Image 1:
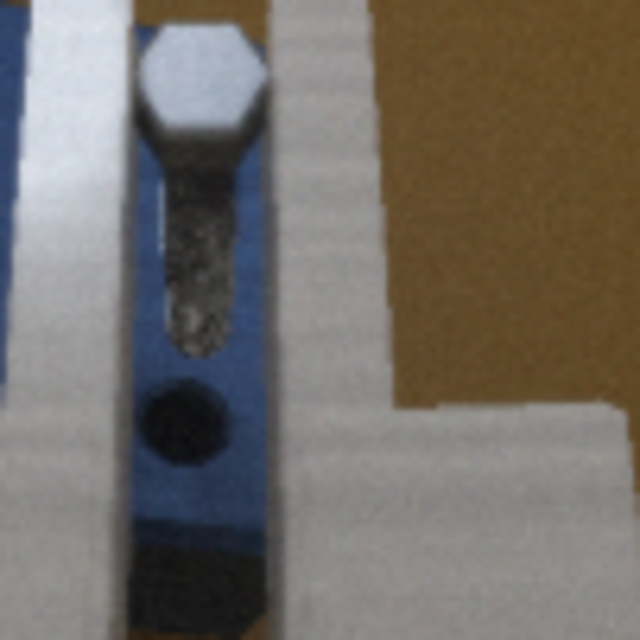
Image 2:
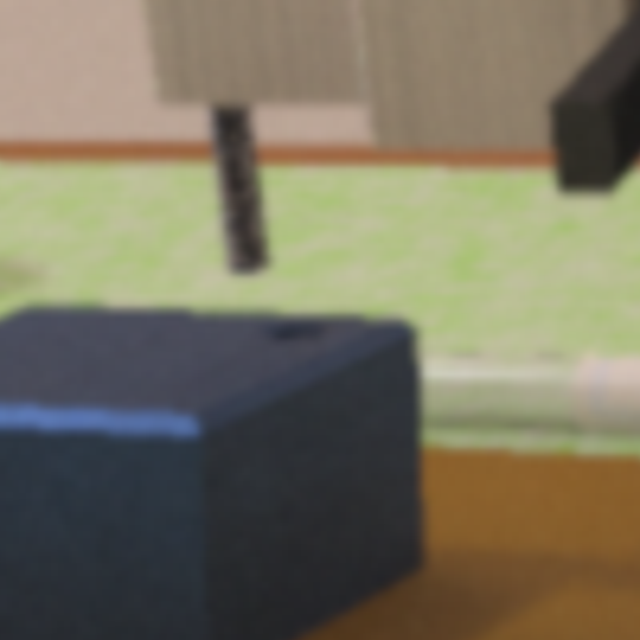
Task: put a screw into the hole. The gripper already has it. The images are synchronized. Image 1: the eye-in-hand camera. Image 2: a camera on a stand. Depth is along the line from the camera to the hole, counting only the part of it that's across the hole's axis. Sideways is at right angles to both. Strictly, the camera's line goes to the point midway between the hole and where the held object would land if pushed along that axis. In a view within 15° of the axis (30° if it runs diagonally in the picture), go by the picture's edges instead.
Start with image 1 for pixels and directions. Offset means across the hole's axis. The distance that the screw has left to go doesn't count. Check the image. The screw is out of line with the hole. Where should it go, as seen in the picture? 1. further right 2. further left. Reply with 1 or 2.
1

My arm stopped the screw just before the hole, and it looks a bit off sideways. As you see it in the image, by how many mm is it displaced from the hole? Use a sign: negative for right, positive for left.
+2.3 mm

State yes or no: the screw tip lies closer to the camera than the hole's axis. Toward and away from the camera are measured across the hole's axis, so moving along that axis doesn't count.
no

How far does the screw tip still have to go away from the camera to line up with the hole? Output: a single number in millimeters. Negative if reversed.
-4.2

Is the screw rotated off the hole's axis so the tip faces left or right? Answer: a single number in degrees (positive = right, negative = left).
11

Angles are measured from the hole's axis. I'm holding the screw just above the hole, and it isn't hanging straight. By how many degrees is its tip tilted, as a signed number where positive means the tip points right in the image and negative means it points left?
11°
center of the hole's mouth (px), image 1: (184,421)
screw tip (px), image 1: (199,330)
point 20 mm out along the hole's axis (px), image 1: (242,316)
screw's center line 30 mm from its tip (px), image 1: (200,118)
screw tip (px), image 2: (248,267)
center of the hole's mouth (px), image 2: (293,330)
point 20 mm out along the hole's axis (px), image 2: (287,143)
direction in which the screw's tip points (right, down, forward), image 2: [0.17, 0.87, 0.46]
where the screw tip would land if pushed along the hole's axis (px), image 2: (250,330)
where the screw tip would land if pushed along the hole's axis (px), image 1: (181,364)

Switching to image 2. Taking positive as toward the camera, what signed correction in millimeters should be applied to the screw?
+1.6 mm
